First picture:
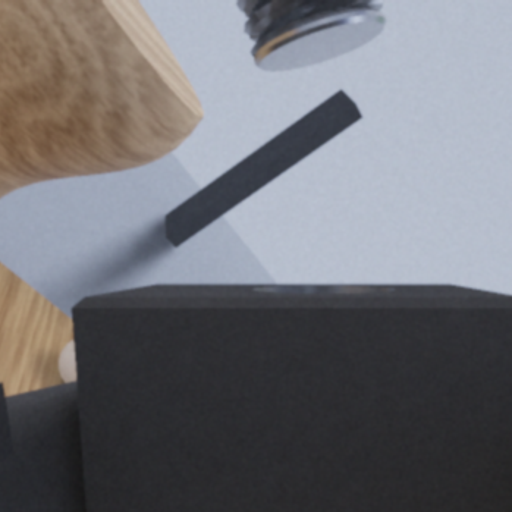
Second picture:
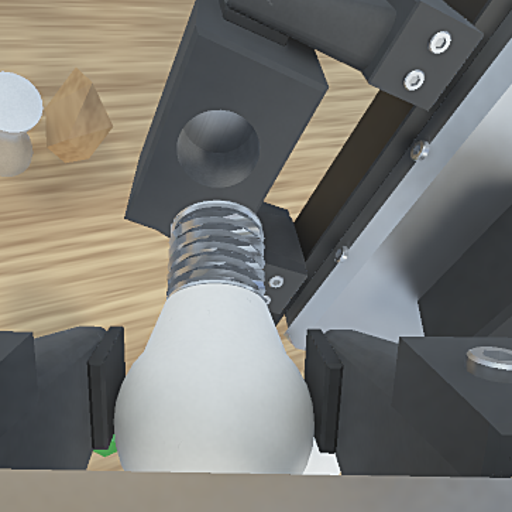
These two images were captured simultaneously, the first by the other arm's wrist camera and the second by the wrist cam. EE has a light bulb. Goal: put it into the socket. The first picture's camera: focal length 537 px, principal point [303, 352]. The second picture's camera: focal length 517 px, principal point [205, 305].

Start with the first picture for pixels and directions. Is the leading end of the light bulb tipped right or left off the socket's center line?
right

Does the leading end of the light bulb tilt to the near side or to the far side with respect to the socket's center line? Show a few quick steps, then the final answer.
If it were straight, the light bulb would be seen about 110° from end-on
It's seen about 102° from end-on
Its back end leans 110 - 102 = 8° to the near side, so its leading end points to the far side
Answer: far side
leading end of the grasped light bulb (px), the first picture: [320, 48]
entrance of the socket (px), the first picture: [323, 288]
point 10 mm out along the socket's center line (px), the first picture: [324, 209]
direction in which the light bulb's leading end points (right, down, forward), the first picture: [0.26, 0.92, 0.28]
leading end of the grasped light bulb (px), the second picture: [216, 229]
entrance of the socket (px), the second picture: [218, 150]
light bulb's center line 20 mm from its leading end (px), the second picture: [215, 327]
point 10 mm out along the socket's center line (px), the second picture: [217, 173]
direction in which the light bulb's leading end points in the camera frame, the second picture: [0.02, -0.87, 0.50]
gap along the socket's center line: 28.8 mm
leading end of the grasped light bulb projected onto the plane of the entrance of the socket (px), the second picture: [218, 153]
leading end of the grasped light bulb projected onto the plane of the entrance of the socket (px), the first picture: [319, 289]
